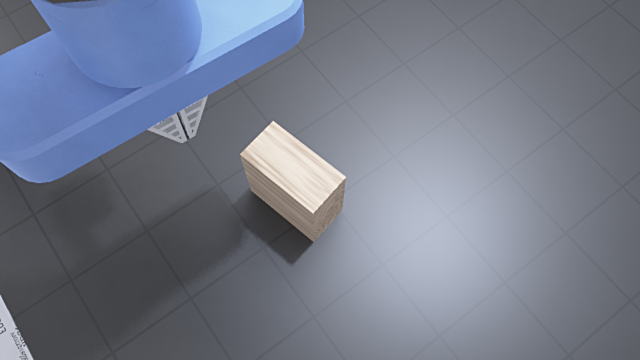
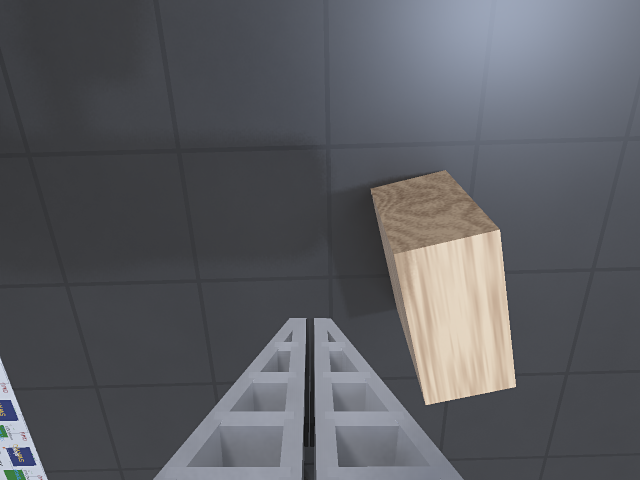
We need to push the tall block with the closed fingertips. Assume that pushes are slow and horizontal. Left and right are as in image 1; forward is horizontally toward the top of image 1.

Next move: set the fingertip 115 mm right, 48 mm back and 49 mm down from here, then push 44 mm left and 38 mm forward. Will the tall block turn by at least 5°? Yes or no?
No
